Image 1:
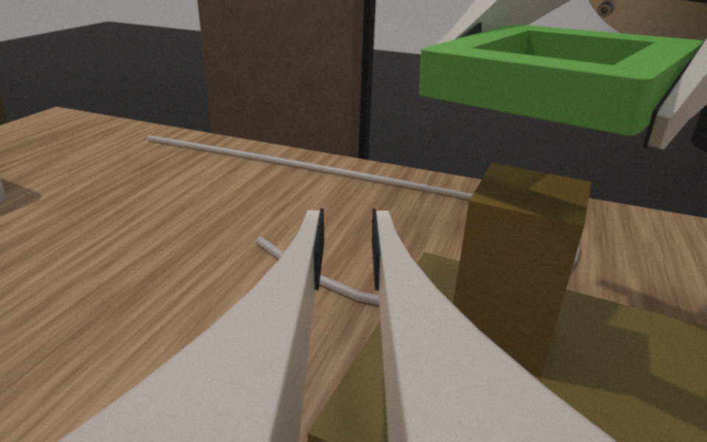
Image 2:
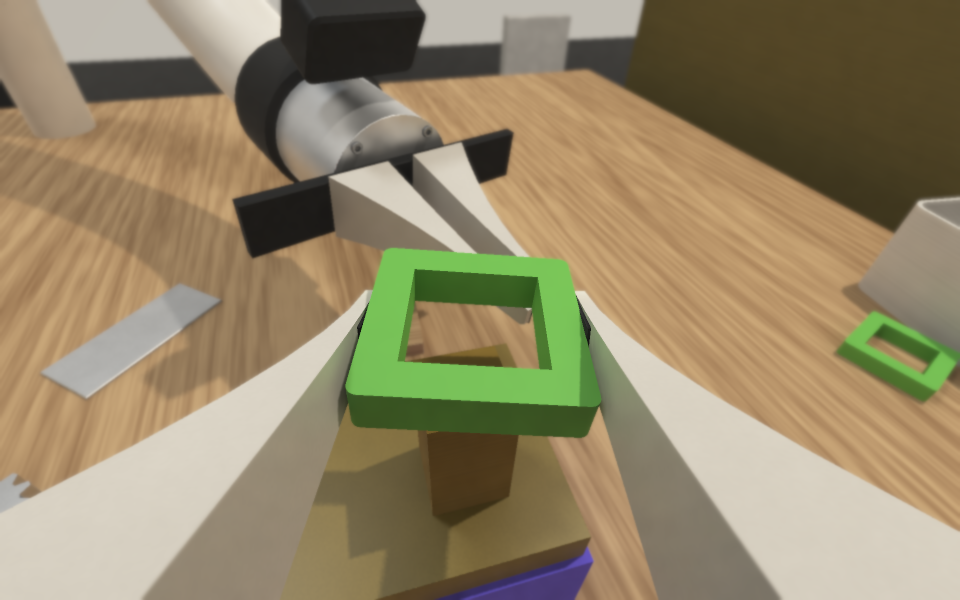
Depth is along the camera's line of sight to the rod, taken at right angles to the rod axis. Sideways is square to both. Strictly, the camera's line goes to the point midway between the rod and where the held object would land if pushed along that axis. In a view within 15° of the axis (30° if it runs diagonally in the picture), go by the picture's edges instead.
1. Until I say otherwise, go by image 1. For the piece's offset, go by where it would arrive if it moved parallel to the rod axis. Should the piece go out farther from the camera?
No
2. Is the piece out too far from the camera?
Yes
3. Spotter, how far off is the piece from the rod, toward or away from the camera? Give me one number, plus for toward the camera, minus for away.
-7 mm
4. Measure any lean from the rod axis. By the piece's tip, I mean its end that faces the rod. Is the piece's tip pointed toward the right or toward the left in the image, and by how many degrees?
Toward the right, 3°
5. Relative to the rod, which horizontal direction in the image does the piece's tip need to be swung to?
Left
